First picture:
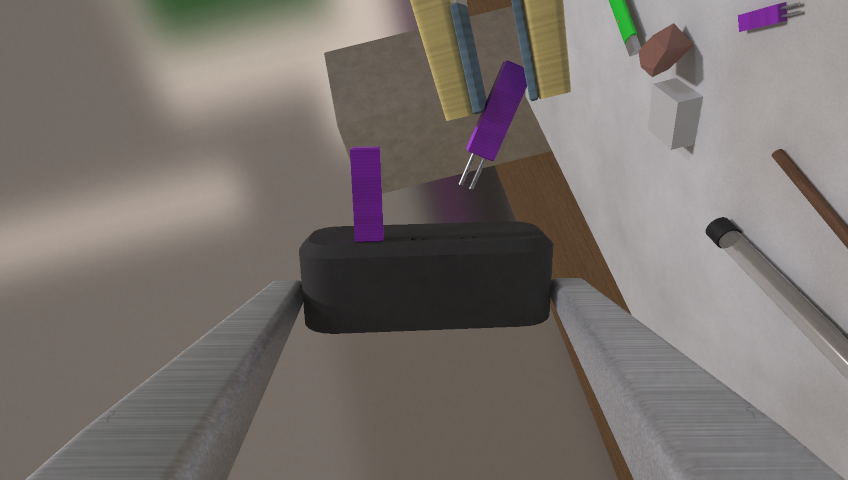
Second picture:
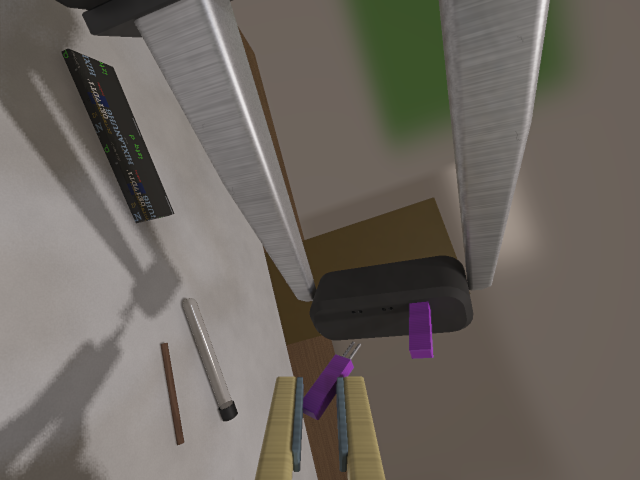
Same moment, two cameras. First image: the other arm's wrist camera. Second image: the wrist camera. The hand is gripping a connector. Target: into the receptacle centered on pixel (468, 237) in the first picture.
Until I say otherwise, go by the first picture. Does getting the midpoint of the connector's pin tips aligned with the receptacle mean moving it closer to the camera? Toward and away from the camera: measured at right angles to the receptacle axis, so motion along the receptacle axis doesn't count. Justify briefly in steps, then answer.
The first picture: leading end at (465, 186), receptacle at (468, 237)
The second picture: leading end at (356, 343), receptacle at (356, 312)
Let g be the gap along the axis, d the offset away from the first picture's camera, and s the offset to the right in the first picture
s ≈ -0.6 mm
In the first picture it looks 11.2 mm out along the axis: 0.96 g + 0.27 d = 11.2
In the second picture it looks 10.0 mm out along the axis: 0.7 g + 0.68 d + 0.19 s = 10.0
Solving: g = 10.5 mm, d = 4.0 mm
=> yes

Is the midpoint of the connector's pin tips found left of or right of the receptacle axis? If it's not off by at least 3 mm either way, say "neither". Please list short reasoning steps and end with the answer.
Leading end at (465, 186), receptacle at (468, 237)
Gap along the axis ≈ 10.5 mm
Pushed straight in, it lands at (465, 232)
Its miss has a component of 2.8 px left
Scale that way ≈ 4.49 px/mm
Offset = 2.8 / 4.49 = 0.6 mm
=> neither

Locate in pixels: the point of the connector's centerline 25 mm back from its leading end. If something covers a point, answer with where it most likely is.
(513, 77)

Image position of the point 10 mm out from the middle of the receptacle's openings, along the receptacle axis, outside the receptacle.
(468, 192)

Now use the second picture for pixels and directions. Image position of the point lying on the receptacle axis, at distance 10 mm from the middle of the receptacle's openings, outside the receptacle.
(353, 333)

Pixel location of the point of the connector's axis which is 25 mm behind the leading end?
(313, 405)

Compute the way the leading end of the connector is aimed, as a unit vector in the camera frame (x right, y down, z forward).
[0.57, -0.53, 0.63]

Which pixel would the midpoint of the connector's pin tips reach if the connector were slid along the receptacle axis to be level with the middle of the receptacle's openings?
(360, 320)
